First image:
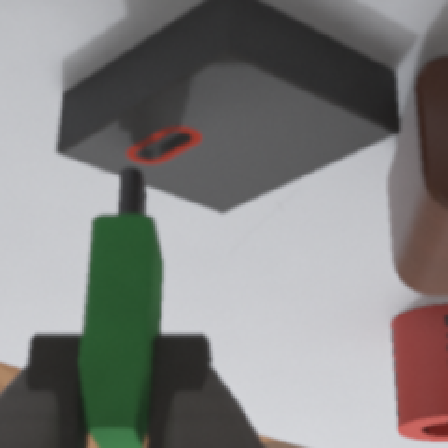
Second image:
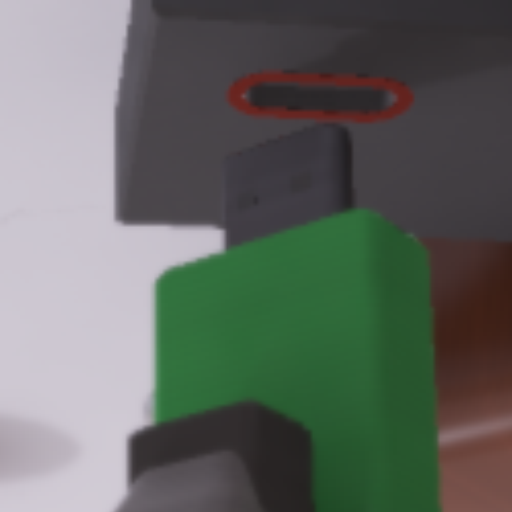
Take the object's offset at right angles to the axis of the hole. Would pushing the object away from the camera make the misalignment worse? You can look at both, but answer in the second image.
No
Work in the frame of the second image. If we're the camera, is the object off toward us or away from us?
toward us
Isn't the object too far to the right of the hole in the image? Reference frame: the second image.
No
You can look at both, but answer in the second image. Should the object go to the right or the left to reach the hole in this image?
The right
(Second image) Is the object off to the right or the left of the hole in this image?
The left
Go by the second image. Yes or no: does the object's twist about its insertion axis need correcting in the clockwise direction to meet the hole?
Yes
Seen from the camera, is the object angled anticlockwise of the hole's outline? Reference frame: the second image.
Yes
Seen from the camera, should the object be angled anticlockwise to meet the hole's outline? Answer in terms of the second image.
No
